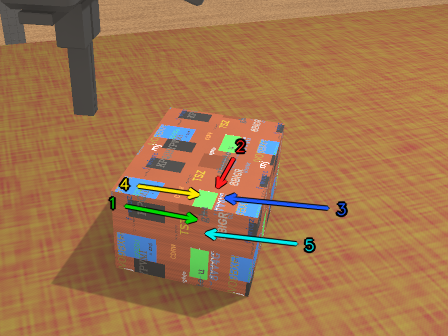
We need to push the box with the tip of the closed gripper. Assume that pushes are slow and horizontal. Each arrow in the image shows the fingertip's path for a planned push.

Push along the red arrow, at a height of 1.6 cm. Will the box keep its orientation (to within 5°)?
Yes

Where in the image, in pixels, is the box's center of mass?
(205, 191)

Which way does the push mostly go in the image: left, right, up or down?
down

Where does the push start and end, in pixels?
From (233, 159) to (217, 186)
